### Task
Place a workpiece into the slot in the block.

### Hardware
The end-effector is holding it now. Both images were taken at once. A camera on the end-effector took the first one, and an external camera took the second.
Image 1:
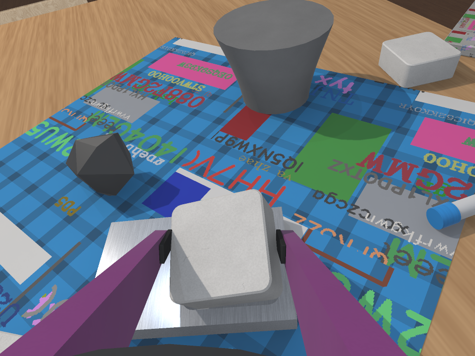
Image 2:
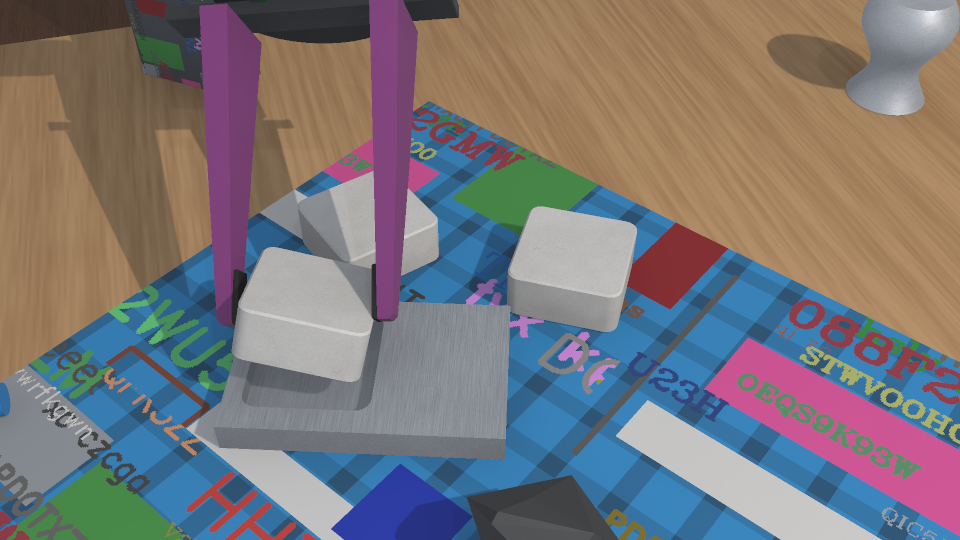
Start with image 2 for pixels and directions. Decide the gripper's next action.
Tilt the workpiece's top 17 degrees left and 10 degrees closer to the camera, pivoting on its leading end. Shift the workpiece 2.2 mm right and 2.9 mm closer to the camera. Then guide it straight in.
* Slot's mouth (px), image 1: (230, 262)
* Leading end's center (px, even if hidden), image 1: (232, 255)
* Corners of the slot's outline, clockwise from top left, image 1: (189, 228), (271, 221), (280, 303), (181, 310)
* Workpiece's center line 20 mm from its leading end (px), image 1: (218, 245)
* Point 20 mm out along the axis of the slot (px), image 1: (224, 242)
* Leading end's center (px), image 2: (305, 336)
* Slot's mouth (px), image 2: (315, 358)
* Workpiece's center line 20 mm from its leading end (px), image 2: (313, 294)
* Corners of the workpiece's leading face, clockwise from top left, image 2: (259, 292), (371, 317), (356, 384), (230, 357)
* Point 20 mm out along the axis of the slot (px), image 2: (309, 324)
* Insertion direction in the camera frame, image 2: [0.00, 0.72, 0.69]
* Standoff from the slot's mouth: 10.7 mm
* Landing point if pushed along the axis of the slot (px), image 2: (308, 354)
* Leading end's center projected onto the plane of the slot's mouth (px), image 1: (235, 265)

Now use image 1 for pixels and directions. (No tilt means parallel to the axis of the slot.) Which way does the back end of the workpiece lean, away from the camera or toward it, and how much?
Toward the camera, 11 degrees.
